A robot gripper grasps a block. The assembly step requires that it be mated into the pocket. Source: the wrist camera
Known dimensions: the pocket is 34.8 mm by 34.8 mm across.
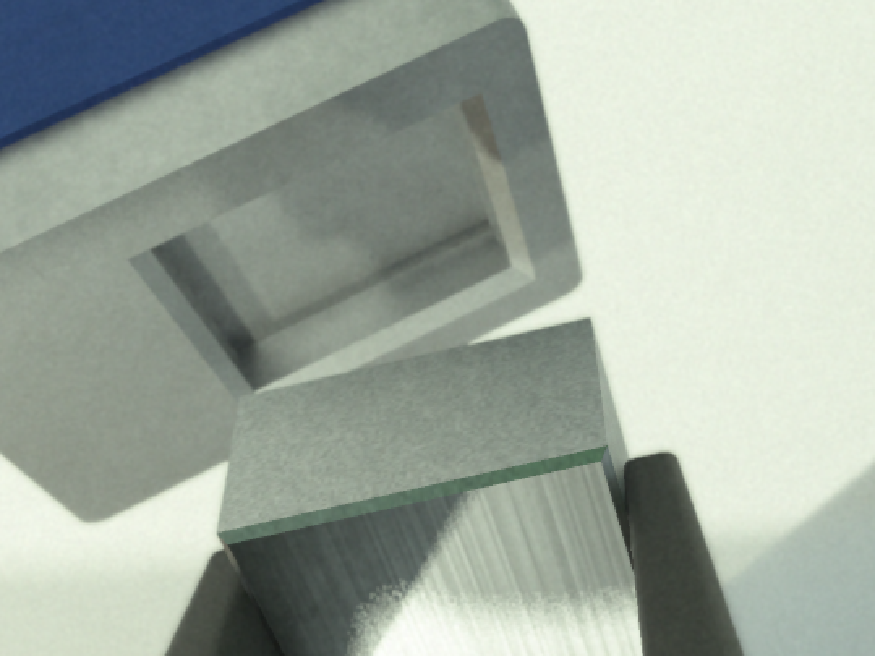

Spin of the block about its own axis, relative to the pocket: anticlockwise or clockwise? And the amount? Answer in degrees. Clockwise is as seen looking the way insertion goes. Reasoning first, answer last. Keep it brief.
Across its leading end, its midline runs from (309, 520) to (620, 451)
Matched to the pocket, that would run from (310, 522) to (619, 449)
So it's rolled about 1° clockwise
So: Clockwise, 1°

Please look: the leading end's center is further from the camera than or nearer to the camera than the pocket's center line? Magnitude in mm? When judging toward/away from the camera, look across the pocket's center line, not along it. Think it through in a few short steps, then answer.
Leading end at (463, 486), pocket at (355, 271)
Gap along the axis ≈ 31.7 mm
Pushed straight in, it lands at (342, 245)
Its miss has a component of 27.9 px nearer to the camera
Scale that way ≈ 5.13 px/mm
Offset = 27.9 / 5.13 = 5.4 mm
So: Nearer, 5.4 mm

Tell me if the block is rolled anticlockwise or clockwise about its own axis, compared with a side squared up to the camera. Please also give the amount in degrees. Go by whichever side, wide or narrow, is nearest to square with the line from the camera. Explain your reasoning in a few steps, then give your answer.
Across its leading end, its midline runs from (309, 520) to (620, 451)
Square to the camera, that would run from (300, 488) to (623, 484)
So it's rolled about 15° anticlockwise
So: Anticlockwise, 15°

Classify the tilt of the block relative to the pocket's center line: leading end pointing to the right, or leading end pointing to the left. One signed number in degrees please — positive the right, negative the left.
16

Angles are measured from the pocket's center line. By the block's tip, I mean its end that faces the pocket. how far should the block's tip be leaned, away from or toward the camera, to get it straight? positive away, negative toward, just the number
-29°

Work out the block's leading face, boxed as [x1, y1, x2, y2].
[252, 320, 652, 629]

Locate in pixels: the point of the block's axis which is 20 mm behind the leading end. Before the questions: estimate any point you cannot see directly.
(465, 626)

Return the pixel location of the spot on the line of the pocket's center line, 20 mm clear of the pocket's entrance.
(427, 415)

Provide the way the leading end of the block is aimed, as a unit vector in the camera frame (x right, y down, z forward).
[-0.09, -0.63, 0.77]
